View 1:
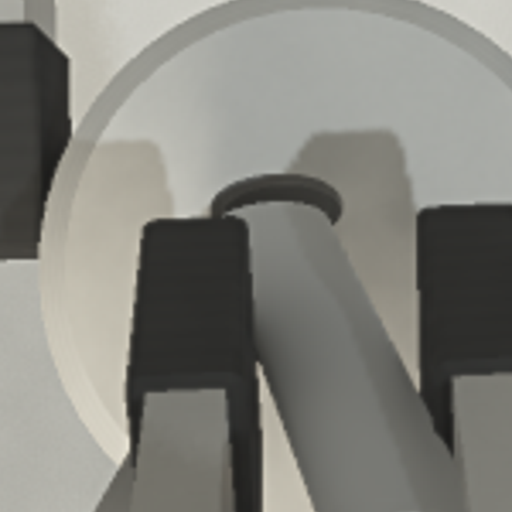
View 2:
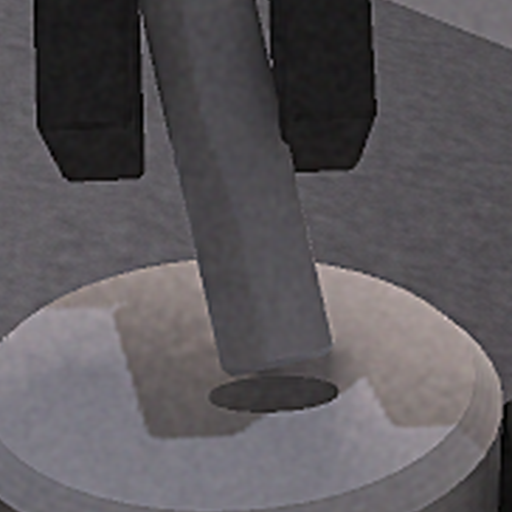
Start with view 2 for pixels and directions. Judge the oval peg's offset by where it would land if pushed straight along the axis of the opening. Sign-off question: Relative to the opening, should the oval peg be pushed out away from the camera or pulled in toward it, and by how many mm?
In toward the camera, 1.3 mm
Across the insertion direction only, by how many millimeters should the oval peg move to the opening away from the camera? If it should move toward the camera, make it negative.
-1.3 mm
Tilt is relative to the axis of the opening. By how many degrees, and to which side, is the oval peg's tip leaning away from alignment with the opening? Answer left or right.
11 degrees, right
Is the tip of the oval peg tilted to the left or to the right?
The tip is tilted to the right.
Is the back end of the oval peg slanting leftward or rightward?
It slants leftward.
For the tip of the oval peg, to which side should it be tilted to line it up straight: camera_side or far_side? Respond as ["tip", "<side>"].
["tip", "far_side"]
